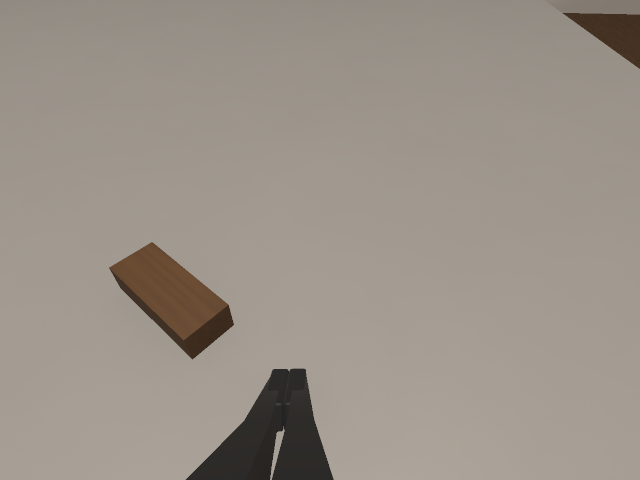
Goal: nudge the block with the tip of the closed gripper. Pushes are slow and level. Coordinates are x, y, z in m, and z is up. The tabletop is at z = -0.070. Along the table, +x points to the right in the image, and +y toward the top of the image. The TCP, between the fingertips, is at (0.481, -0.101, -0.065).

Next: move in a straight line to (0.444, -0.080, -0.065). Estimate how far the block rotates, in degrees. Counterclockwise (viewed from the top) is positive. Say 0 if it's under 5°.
0

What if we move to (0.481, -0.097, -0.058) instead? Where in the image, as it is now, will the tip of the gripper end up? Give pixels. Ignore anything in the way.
(288, 362)
